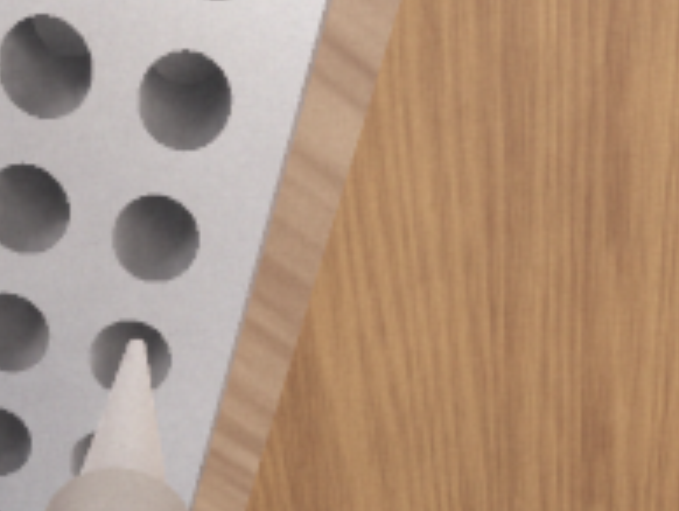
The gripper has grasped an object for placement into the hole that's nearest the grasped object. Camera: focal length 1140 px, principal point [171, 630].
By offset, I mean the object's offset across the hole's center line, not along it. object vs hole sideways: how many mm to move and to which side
1 mm, right
